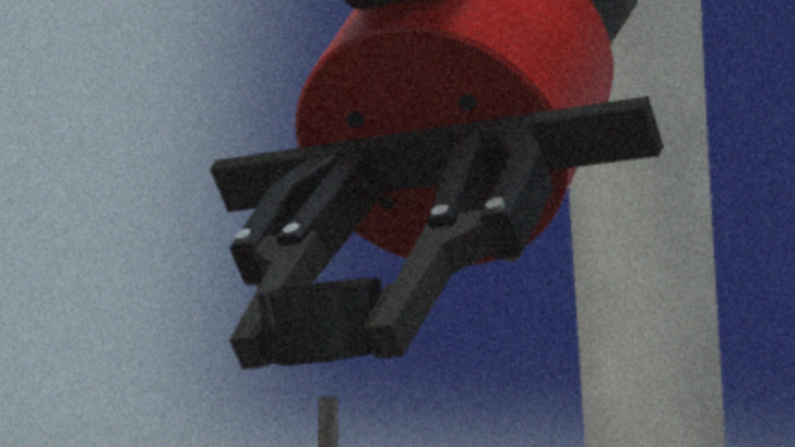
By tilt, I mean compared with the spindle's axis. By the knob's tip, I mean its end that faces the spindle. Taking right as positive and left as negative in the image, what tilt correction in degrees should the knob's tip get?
-8°
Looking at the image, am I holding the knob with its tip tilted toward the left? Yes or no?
No
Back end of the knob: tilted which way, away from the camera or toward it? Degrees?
Away from the camera, 3°
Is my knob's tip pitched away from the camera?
No.
